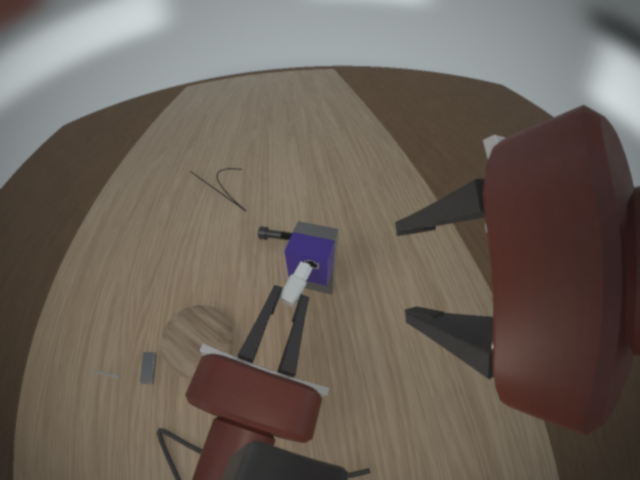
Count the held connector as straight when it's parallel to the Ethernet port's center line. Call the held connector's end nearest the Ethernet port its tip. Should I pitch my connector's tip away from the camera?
Yes.
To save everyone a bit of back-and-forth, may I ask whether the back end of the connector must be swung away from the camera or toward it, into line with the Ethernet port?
Toward
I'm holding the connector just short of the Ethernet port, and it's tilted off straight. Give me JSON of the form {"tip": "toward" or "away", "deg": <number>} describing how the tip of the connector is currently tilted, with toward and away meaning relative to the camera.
{"tip": "toward", "deg": 9}
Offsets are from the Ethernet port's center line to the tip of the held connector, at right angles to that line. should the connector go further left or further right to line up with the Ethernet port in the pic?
further right
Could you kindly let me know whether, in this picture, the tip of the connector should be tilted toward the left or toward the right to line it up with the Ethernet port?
The tip should be tilted toward the left.
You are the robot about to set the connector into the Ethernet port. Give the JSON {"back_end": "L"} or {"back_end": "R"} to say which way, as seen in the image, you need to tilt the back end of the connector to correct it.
{"back_end": "R"}
